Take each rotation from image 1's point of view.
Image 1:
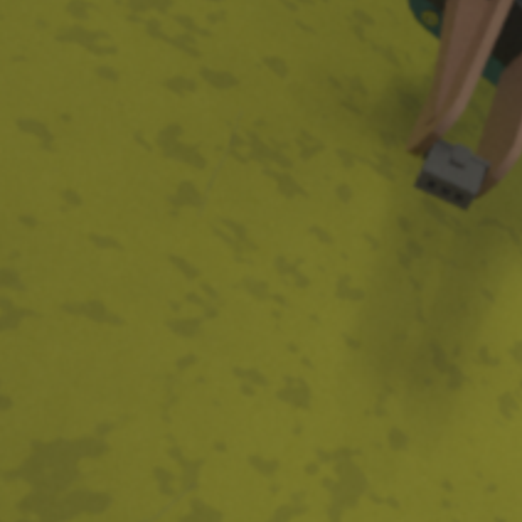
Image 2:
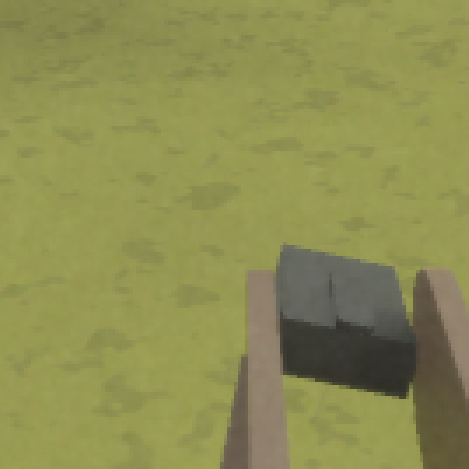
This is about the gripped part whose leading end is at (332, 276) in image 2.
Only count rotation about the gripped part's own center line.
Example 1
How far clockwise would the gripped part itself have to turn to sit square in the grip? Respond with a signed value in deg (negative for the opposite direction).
+14

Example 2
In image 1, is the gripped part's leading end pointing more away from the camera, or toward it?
toward

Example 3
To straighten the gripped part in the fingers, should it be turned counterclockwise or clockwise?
clockwise
